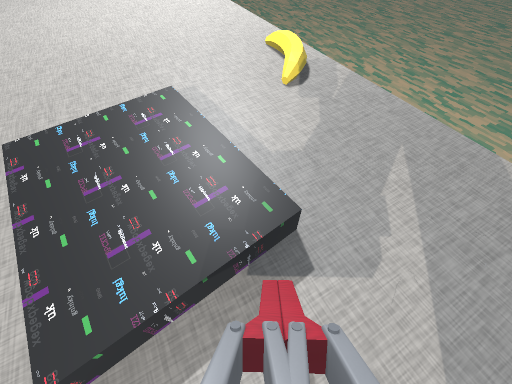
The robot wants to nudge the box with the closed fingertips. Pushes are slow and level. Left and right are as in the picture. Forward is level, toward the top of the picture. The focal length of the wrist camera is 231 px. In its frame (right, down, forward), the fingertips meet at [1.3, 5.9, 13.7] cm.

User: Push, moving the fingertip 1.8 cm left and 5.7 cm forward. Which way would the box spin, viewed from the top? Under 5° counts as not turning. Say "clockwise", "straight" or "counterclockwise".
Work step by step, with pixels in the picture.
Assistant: The push goes from [277, 292] to [248, 211].
In the picture, it goes mostly up.
The center of mass is at [140, 184].
The push's line passes right of the center of mass.
Pushing up, right of the center of mass, turns it counterclockwise.
Answer: counterclockwise
